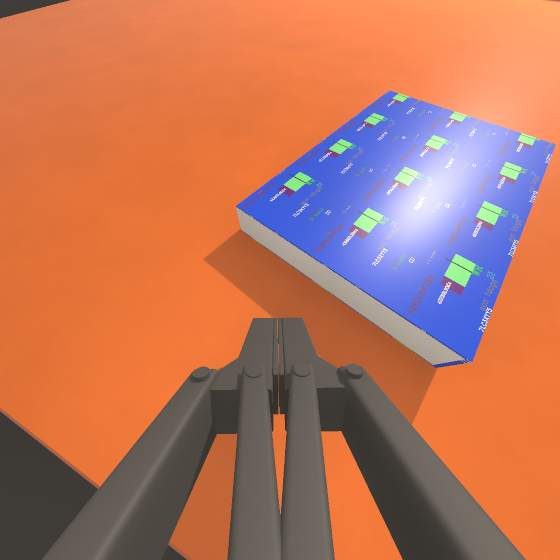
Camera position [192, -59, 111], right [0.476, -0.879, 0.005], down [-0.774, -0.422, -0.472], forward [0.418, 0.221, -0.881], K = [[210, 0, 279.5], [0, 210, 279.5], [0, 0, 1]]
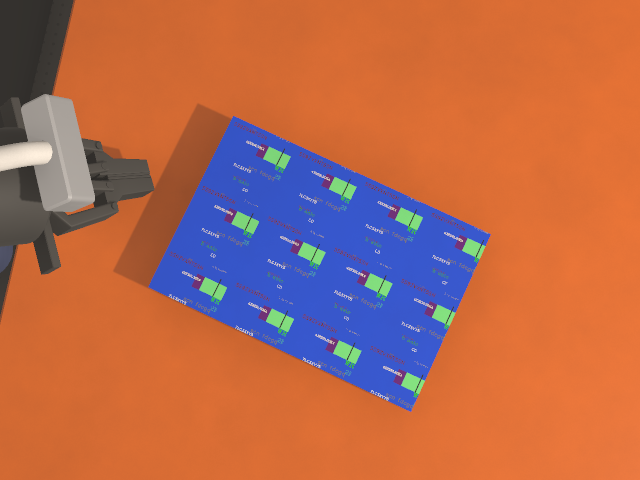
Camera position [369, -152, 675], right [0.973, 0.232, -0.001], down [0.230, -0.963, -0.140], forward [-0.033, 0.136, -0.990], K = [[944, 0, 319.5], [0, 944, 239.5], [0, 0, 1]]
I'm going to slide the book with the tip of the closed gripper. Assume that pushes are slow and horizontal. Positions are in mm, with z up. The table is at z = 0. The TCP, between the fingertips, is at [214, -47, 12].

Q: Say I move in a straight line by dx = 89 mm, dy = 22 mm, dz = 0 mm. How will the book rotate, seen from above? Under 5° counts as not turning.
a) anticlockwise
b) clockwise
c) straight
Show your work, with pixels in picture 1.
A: The push goes from [277, 333] to [313, 201].
In picture 1, it goes mostly up.
The center of mass is at [405, 185].
The push's line passes left of the center of mass.
Pushing up, left of the center of mass, turns it clockwise.
Answer: b
